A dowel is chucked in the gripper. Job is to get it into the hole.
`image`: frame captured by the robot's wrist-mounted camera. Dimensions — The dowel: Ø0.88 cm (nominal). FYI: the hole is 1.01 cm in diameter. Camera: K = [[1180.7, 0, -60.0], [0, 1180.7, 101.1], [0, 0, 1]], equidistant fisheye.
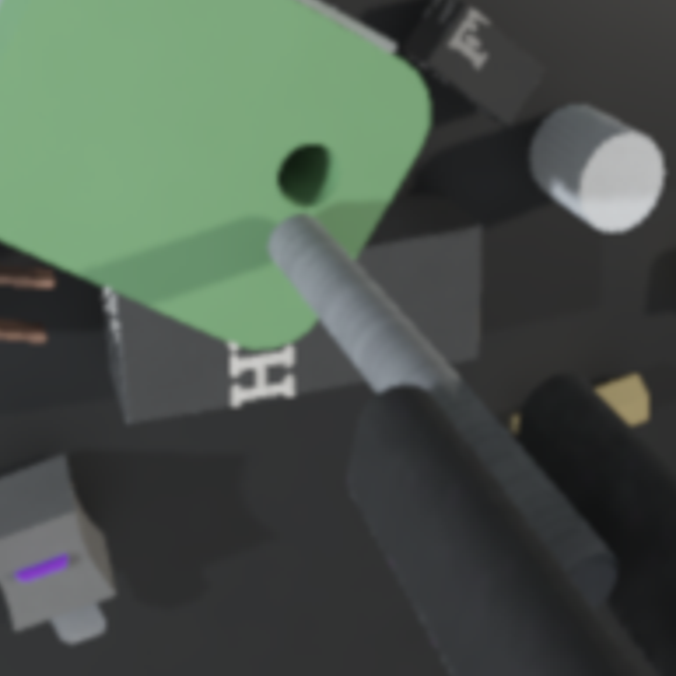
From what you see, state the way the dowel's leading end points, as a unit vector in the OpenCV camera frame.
[-0.12, -0.34, 0.93]
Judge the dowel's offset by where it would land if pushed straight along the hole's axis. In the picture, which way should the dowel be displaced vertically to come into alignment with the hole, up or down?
Up
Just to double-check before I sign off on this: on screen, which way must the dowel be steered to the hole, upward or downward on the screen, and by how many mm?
Upward, 8.9 mm
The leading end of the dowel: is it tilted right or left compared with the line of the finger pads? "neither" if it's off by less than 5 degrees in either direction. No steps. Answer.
Left
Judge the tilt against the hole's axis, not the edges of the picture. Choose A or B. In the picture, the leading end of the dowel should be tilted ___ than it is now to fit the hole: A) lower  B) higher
A
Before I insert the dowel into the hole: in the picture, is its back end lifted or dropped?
Dropped
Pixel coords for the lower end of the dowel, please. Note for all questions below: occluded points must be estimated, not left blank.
[294, 238]
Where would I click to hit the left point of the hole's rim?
[276, 176]
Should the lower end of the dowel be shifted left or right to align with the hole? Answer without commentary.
Right
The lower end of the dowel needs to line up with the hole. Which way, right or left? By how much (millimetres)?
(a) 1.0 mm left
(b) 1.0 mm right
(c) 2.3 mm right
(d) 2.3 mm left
c
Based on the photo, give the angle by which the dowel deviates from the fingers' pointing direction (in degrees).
8
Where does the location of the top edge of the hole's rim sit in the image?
[311, 143]
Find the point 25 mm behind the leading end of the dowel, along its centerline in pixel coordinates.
[364, 322]
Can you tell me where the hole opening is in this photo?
[309, 175]
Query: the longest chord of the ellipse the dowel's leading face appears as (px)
49
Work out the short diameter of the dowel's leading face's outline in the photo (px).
39
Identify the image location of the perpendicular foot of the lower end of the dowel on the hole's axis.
[314, 181]
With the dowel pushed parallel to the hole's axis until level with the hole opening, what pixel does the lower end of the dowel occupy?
[289, 232]
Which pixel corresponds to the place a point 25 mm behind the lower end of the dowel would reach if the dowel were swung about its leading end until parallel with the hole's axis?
[347, 308]
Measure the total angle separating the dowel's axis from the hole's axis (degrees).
8
